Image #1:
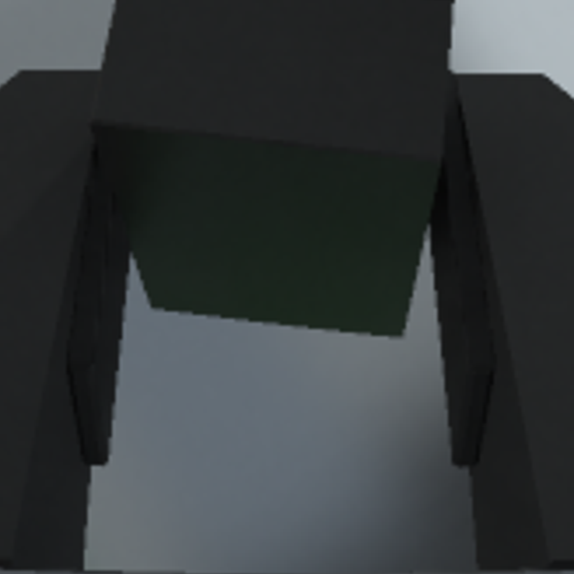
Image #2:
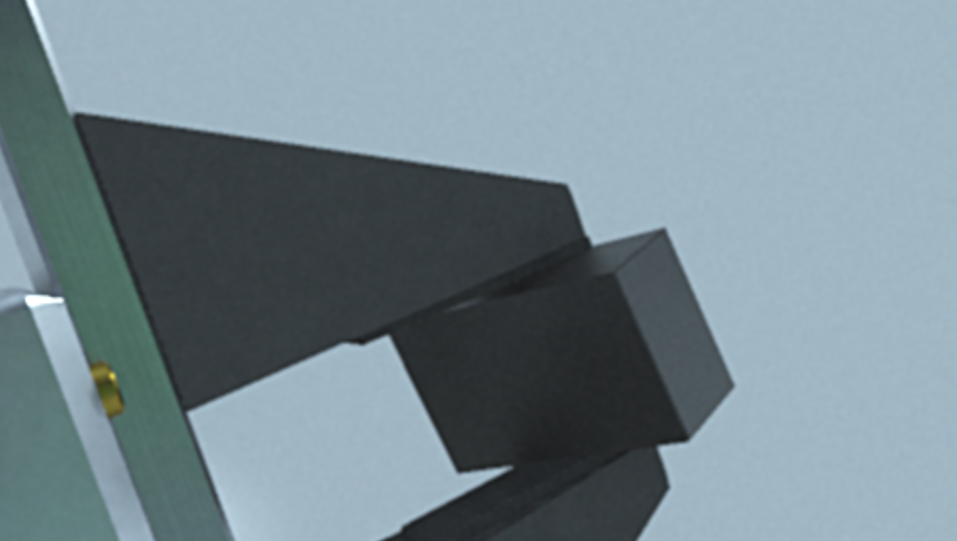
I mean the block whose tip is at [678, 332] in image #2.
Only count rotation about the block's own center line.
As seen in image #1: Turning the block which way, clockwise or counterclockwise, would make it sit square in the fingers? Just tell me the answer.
counterclockwise
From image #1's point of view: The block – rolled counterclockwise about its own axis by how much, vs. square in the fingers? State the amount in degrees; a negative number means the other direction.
-7
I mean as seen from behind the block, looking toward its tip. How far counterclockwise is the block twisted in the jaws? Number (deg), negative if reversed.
-7
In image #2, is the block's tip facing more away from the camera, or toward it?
toward
